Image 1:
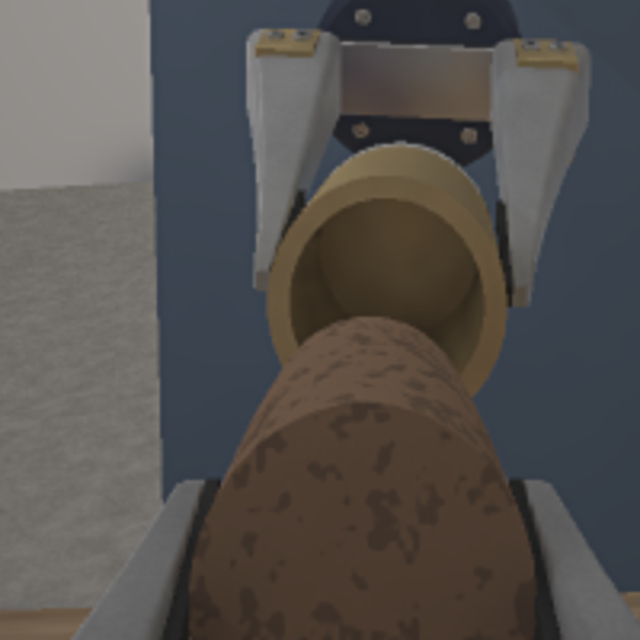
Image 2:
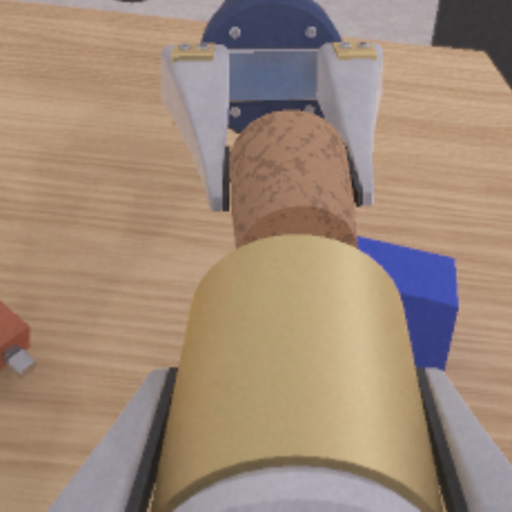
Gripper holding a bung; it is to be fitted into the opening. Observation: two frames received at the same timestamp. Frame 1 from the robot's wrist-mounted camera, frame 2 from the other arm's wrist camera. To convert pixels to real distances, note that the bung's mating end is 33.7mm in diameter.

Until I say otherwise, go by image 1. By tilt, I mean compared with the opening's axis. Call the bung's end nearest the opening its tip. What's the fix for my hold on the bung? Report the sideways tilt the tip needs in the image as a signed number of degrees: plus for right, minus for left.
4°

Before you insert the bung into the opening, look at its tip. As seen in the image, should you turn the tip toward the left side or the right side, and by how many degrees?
The right side, 4 degrees

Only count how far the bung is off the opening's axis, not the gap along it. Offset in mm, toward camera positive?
-9 mm
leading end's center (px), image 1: (368, 427)
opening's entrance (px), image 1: (386, 301)
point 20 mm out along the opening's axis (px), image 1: (377, 342)
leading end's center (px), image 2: (297, 256)
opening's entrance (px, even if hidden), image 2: (296, 322)
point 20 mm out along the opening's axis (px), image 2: (296, 247)
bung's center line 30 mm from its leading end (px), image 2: (290, 178)
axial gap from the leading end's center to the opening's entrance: 27 mm
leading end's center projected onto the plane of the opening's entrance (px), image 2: (298, 357)
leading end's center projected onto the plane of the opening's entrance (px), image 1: (382, 358)

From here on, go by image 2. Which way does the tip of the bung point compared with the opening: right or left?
Right

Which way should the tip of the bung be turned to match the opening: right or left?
Left
